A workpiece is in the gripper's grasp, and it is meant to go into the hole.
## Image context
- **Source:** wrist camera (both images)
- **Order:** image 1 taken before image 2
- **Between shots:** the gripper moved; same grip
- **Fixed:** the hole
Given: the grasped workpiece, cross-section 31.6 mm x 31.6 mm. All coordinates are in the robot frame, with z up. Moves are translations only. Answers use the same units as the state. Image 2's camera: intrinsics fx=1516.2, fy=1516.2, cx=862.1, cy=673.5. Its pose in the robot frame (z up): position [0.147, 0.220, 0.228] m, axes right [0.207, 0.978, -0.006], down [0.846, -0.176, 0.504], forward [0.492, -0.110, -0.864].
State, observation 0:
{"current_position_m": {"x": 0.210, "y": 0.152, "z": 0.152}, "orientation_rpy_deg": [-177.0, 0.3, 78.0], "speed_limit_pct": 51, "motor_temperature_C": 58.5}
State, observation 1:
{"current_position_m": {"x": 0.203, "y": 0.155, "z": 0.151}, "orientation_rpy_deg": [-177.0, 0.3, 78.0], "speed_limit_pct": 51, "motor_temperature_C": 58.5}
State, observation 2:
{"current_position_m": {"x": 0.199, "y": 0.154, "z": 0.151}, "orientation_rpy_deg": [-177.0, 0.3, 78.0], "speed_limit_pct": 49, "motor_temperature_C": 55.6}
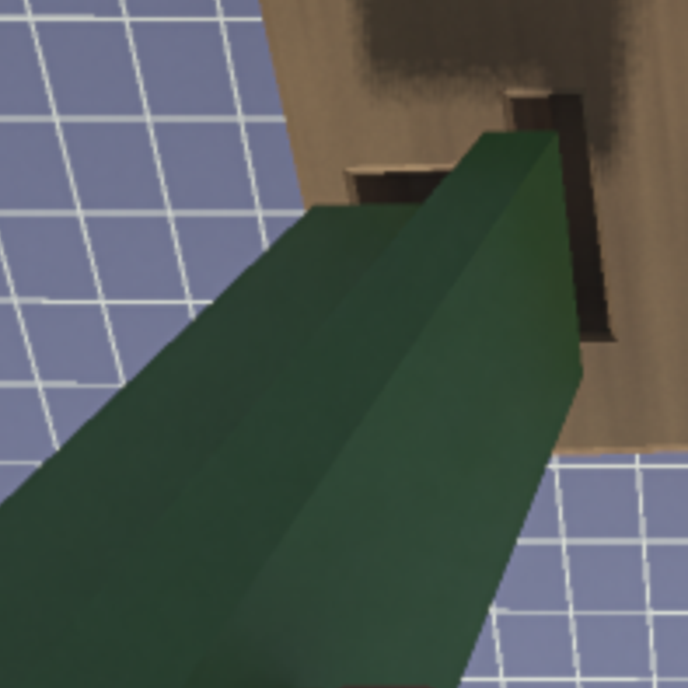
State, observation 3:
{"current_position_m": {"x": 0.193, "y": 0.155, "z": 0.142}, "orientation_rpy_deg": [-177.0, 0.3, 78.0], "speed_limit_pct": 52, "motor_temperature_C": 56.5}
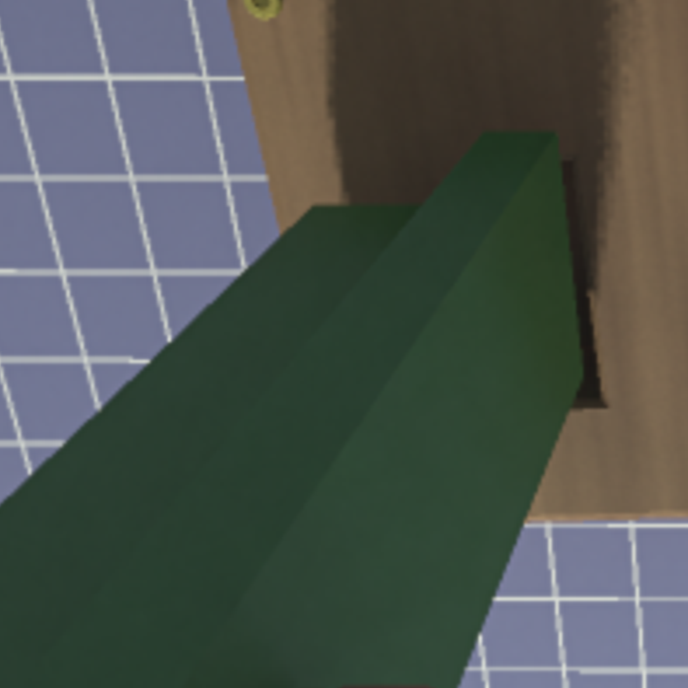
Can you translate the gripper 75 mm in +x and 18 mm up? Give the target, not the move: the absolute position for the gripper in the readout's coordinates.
{"x": 0.268, "y": 0.155, "z": 0.160}
